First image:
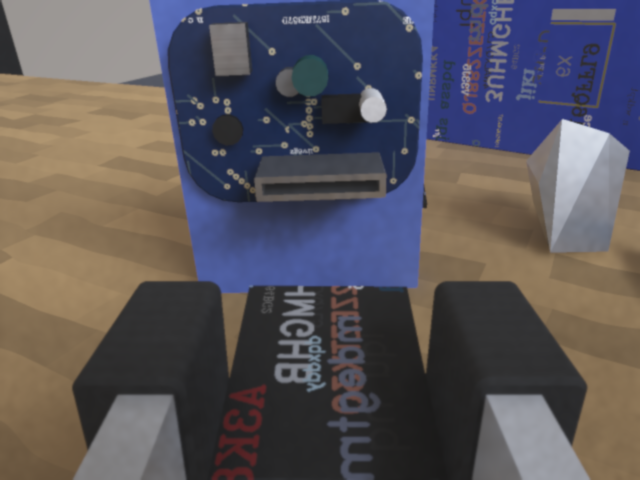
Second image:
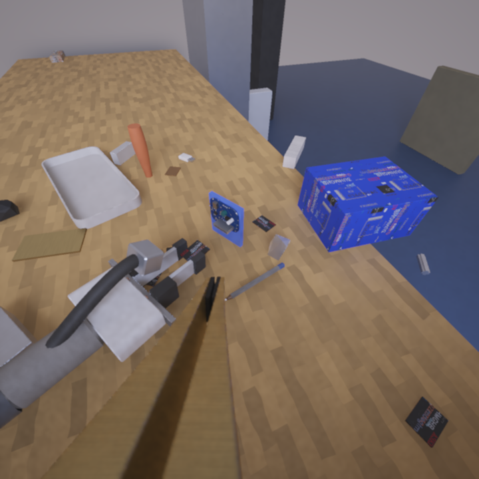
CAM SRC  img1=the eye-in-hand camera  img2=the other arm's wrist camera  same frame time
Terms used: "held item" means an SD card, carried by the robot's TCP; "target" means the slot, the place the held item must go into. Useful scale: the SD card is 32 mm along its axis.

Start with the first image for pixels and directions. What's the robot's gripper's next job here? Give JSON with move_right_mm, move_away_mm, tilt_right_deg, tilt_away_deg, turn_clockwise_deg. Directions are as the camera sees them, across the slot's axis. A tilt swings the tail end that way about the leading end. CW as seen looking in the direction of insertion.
{"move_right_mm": -1.4, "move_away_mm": -3.6, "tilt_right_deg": 0, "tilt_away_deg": -5, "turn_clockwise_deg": -2}
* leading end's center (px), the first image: (328, 290)
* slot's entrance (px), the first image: (320, 187)
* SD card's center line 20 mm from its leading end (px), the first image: (327, 392)
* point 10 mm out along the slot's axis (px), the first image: (320, 206)
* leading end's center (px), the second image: (203, 244)
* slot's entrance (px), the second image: (220, 228)
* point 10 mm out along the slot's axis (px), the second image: (215, 232)
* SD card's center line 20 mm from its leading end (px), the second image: (192, 253)
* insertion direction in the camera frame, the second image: [0.64, -0.56, 0.52]
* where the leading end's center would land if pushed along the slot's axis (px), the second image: (220, 231)
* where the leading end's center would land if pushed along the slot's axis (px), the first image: (327, 203)
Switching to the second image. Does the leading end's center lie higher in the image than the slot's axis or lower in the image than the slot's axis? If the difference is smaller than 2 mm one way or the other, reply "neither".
lower
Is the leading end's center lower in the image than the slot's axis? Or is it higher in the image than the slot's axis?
lower
